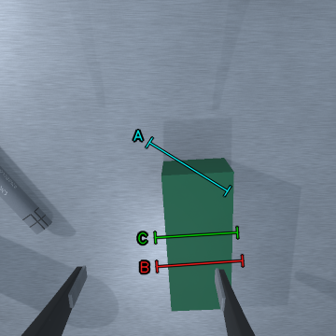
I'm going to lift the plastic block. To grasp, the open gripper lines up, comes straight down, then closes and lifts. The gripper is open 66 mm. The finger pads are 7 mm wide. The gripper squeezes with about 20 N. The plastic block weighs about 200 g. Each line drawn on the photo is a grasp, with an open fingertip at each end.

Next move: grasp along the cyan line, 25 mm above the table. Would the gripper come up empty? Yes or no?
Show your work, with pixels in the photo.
Open fingertips: [149, 142] and [227, 191]
Way in: a finger hits the plastic block at [228, 202].
Answer: Yes
